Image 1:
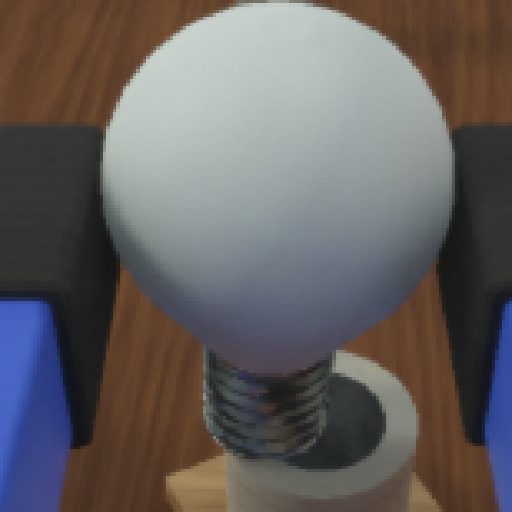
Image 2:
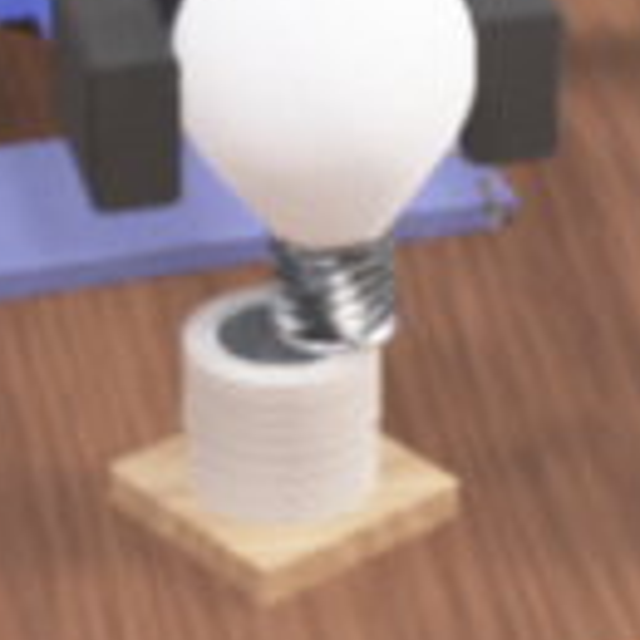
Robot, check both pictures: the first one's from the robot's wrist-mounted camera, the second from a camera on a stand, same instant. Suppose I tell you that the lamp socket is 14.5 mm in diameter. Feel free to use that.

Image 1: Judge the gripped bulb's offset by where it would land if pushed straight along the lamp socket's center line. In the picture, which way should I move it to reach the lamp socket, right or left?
right
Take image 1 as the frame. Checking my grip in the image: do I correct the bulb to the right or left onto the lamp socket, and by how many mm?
Right, 6.1 mm
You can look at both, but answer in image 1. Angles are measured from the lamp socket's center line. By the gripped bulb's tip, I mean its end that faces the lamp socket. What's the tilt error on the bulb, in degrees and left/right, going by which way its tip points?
3° left
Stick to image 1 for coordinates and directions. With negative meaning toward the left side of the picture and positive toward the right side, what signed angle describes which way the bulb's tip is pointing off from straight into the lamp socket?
-3°
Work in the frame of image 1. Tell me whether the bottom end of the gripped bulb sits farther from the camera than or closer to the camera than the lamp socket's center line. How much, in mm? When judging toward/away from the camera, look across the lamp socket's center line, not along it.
0.0 mm
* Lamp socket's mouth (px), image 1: (320, 419)
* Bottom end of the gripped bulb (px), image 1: (265, 416)
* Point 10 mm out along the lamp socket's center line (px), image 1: (322, 356)
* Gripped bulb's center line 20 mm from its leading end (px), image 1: (272, 281)
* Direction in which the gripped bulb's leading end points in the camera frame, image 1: [-0.06, 0.76, 0.65]
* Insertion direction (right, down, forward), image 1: [-0.01, 0.75, 0.66]
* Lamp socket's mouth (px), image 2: (281, 334)
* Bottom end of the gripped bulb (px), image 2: (334, 323)
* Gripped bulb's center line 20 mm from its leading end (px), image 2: (326, 166)
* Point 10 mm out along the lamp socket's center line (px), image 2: (280, 255)
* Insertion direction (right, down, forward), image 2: [0.04, 0.85, 0.52]
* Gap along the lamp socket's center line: 0.5 mm
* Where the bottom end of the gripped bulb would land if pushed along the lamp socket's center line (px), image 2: (334, 327)
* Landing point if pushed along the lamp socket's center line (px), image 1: (265, 419)
